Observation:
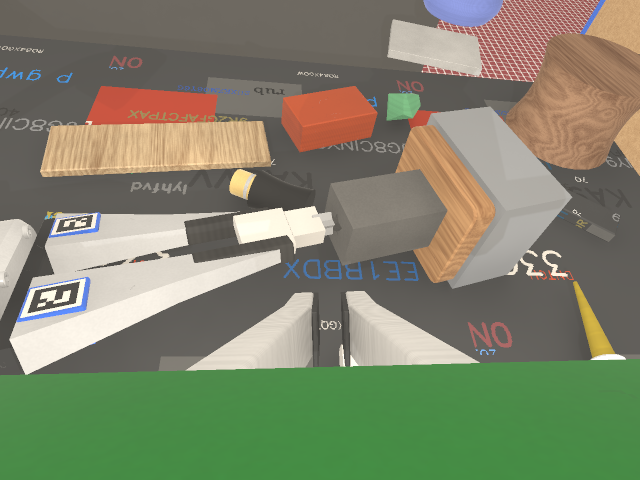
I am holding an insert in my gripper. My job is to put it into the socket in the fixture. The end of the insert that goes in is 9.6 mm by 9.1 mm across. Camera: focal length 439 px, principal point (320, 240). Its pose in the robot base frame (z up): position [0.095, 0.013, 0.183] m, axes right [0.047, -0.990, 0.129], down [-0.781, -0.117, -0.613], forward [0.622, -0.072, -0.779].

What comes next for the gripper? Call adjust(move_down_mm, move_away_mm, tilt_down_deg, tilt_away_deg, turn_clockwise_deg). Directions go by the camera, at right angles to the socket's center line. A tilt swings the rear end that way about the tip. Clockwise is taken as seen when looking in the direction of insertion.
adjust(1.7, -1.6, 0, 0, 1)
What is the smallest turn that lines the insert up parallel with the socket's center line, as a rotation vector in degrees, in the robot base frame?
[0, 0, 0]
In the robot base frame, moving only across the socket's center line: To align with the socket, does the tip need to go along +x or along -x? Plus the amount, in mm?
2.1 mm -x
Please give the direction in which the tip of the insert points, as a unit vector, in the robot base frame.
[0.38, -0.93, 0.00]
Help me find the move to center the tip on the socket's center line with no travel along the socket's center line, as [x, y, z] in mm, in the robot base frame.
[-2.1, -0.9, 0.2]
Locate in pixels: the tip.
(330, 222)
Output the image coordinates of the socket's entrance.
(336, 225)
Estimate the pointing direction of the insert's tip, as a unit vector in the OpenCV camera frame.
[0.93, -0.19, 0.30]
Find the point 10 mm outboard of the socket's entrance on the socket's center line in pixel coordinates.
(313, 229)
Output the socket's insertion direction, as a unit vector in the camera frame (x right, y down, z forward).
[0.93, -0.19, 0.30]
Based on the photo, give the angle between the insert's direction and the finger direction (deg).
0
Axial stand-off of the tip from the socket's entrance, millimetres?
1.6 mm
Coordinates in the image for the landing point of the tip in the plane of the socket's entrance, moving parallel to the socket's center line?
(334, 221)
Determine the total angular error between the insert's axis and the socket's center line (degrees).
0
